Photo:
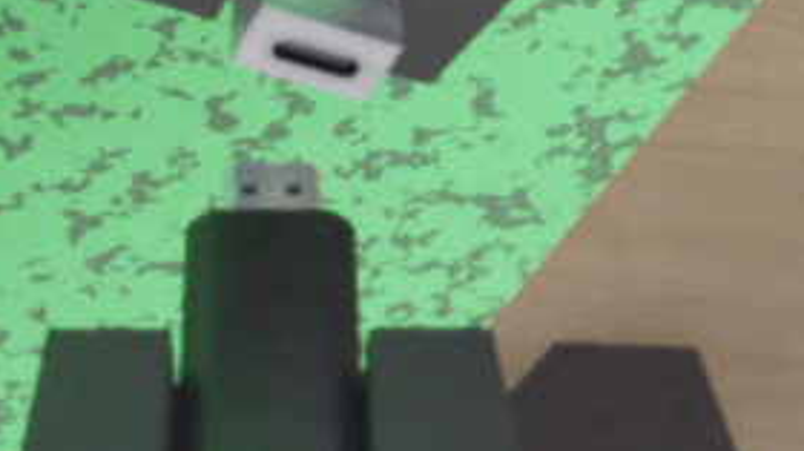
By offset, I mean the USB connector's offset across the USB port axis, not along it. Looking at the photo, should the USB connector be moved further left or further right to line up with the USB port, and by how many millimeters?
Further right, 4.0 mm
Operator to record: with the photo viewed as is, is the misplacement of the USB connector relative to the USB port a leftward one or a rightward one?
Leftward
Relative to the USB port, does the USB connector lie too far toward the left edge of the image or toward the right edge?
It lies too far toward the left edge.
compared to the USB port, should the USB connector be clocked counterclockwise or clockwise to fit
clockwise
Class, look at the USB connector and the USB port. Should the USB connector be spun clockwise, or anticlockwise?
clockwise
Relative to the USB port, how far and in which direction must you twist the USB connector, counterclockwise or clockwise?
Twist it 23° clockwise.
